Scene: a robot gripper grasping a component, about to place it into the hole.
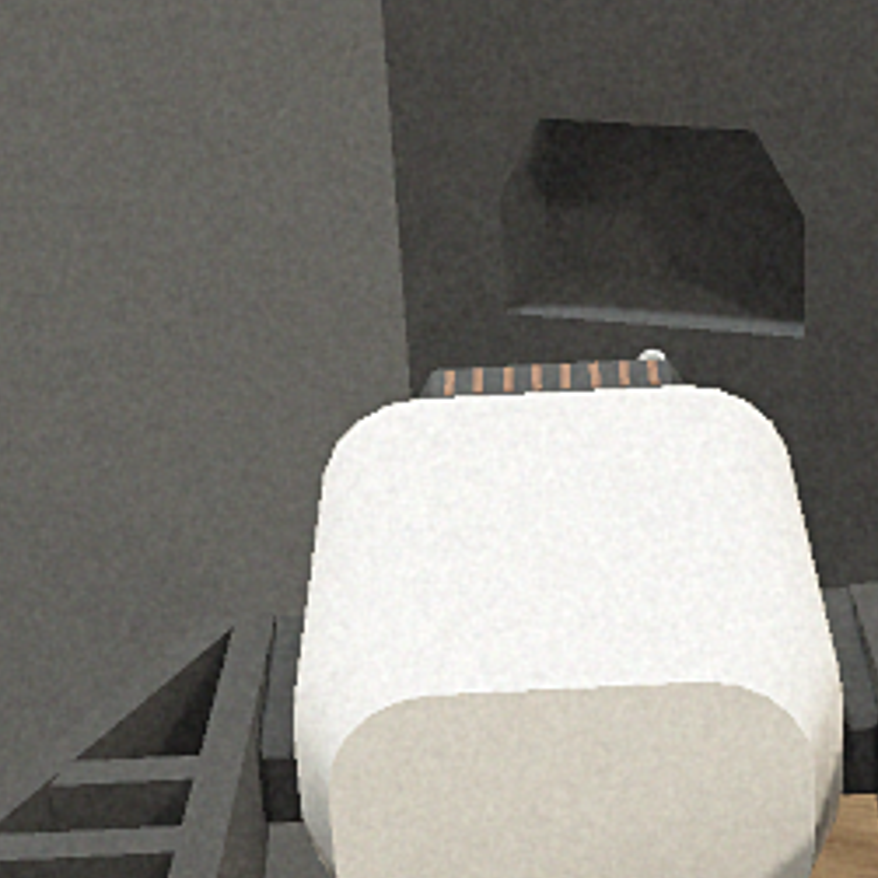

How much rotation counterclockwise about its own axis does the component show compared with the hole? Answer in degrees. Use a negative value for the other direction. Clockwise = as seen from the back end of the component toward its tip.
0

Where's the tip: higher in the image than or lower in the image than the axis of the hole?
lower

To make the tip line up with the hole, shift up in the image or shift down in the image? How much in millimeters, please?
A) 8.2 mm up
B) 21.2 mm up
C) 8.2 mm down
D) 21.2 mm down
A

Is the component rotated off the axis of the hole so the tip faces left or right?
left

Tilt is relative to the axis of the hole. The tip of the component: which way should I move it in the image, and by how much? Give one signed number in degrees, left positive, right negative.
-20°

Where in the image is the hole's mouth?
(649, 226)

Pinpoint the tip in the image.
(555, 462)

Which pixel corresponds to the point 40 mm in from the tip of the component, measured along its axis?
(573, 818)

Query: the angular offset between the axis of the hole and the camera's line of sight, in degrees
26 degrees

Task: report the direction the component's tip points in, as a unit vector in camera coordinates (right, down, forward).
[-0.02, -0.45, 0.89]

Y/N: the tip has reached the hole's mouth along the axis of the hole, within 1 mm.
no

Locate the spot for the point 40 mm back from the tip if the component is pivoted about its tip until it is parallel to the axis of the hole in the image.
(282, 804)

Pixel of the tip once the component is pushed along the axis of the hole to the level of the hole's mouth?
(649, 343)
